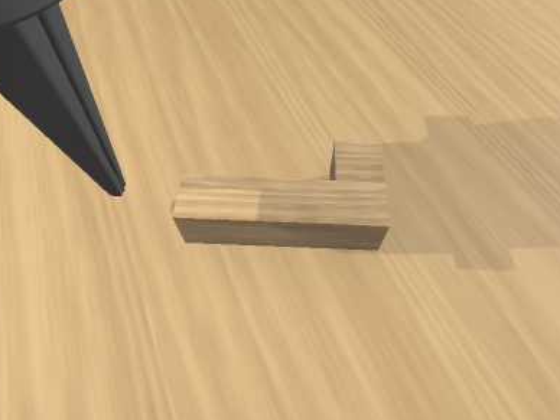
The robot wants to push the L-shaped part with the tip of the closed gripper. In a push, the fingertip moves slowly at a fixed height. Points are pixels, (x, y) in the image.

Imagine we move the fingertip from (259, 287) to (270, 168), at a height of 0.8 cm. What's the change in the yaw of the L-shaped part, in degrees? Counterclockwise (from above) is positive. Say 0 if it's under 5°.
-49
